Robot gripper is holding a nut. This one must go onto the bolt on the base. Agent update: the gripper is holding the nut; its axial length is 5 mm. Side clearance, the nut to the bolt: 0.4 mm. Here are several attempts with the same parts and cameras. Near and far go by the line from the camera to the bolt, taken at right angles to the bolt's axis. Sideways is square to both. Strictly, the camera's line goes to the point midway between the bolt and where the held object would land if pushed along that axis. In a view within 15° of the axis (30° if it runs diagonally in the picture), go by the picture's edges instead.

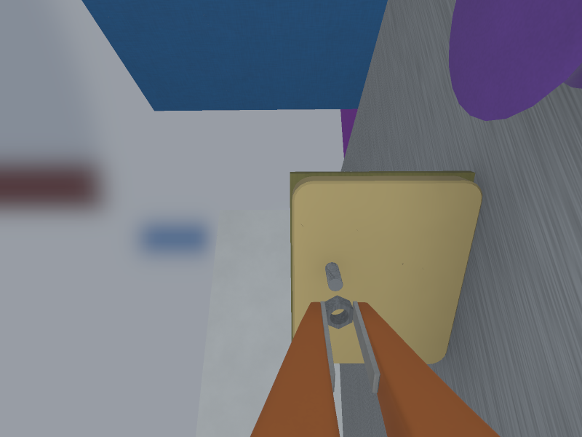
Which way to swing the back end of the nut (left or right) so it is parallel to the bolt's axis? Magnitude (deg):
Left, 6 degrees

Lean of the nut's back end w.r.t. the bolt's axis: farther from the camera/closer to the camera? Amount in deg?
Farther, 3 degrees
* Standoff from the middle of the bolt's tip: 9.9 mm

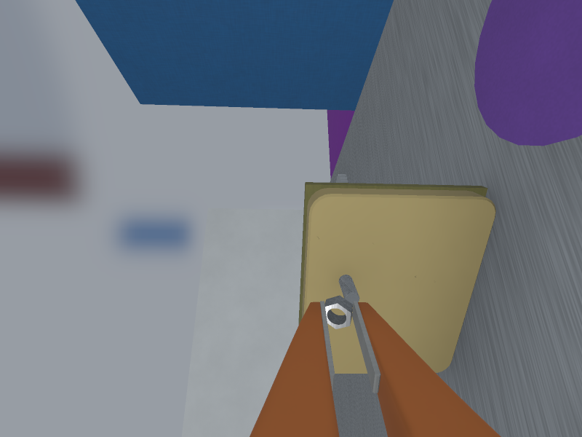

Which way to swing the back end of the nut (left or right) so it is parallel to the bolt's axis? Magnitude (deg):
Right, 19 degrees

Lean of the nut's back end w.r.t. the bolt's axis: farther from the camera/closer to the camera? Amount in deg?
Closer, 7 degrees
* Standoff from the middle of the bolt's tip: 7.3 mm

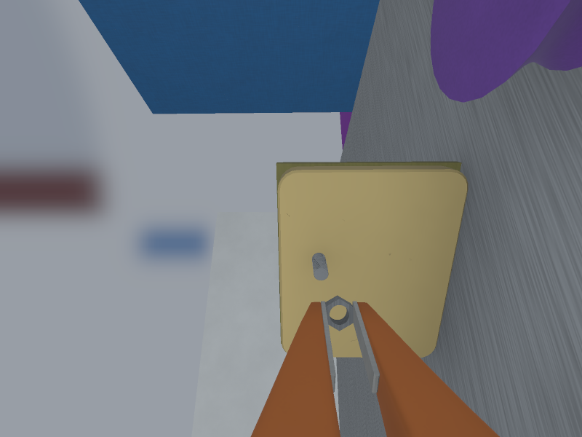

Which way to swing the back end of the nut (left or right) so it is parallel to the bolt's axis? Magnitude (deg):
Left, 4 degrees

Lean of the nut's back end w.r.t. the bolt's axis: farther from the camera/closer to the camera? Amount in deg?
Closer, 20 degrees
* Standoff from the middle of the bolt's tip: 11.3 mm

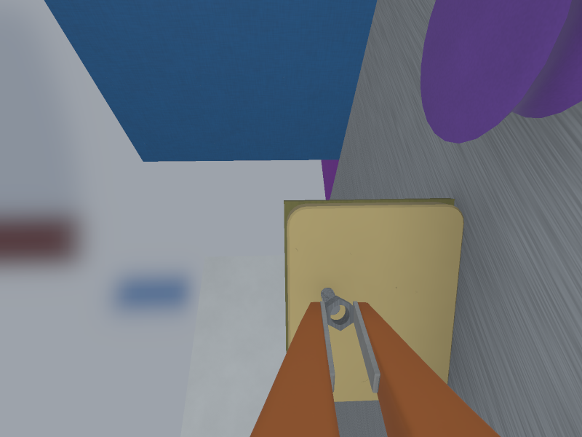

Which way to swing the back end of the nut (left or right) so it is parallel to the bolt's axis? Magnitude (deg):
Left, 7 degrees

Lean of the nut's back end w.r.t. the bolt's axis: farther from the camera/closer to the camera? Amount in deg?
Closer, 9 degrees
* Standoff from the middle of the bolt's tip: 7.7 mm

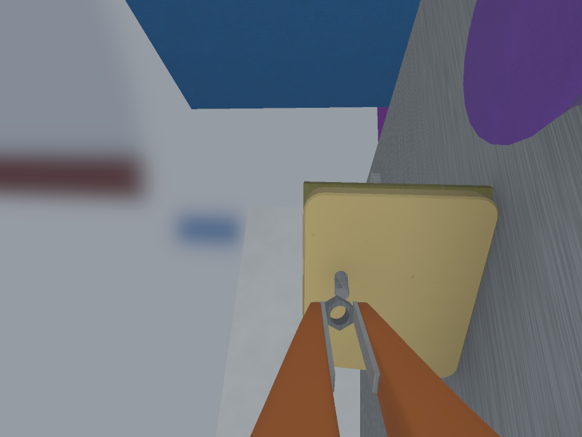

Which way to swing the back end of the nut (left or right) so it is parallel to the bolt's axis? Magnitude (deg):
Left, 13 degrees

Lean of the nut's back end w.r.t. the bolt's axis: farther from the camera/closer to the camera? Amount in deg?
Closer, 16 degrees
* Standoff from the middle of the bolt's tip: 12.8 mm

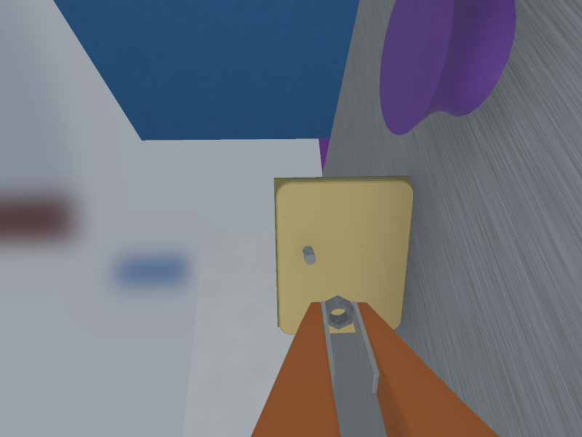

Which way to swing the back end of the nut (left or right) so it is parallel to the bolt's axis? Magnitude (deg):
Right, 5 degrees

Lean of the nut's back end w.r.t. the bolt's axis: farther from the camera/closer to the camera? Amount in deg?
Farther, 4 degrees
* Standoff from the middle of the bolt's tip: 46.0 mm

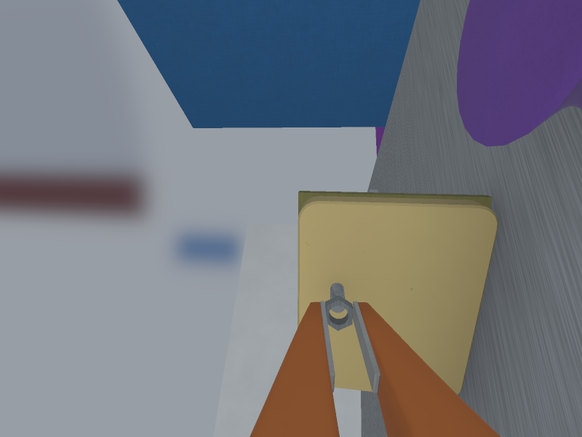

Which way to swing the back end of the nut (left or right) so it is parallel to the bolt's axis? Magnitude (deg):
0 degrees

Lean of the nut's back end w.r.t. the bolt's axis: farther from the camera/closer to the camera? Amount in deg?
Closer, 13 degrees
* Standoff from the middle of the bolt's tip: 6.5 mm

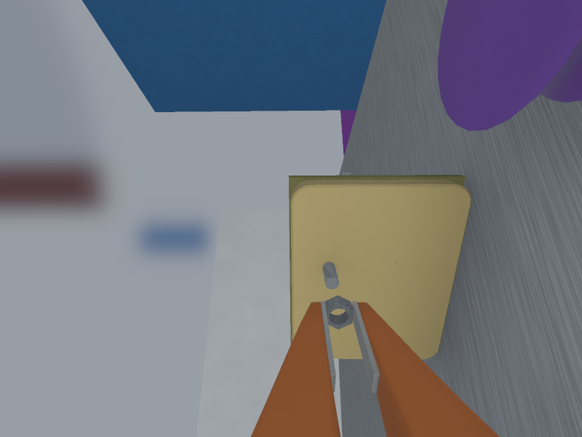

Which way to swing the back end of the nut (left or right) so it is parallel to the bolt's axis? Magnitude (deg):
0 degrees

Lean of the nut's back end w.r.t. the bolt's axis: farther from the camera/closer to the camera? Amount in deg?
0 degrees
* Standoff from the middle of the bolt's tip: 15.5 mm
